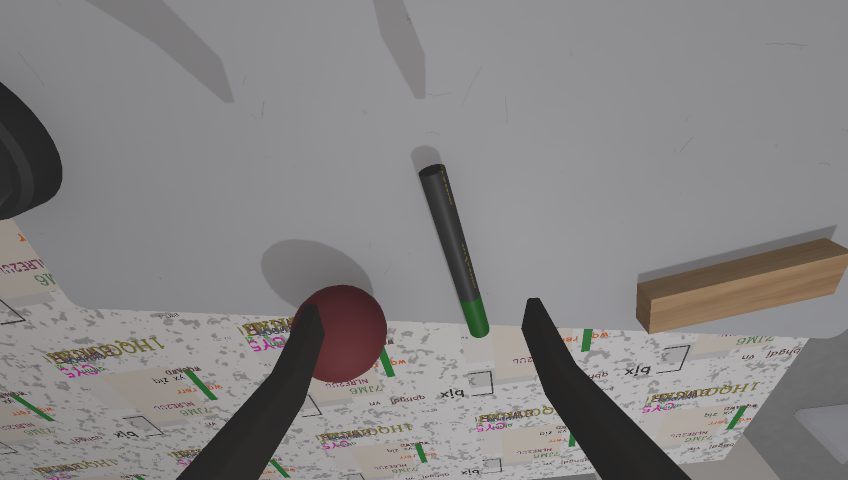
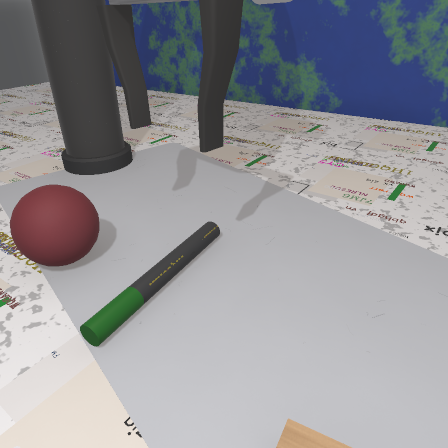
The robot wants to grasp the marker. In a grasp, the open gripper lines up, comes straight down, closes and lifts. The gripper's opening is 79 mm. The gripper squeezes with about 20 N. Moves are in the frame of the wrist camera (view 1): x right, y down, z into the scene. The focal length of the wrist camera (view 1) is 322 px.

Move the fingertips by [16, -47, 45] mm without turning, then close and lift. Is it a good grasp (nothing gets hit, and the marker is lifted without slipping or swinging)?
No.

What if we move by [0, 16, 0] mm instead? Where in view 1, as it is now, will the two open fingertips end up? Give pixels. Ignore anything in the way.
[321, 361] and [524, 355]

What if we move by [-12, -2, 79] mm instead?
[343, 286] and [467, 283]
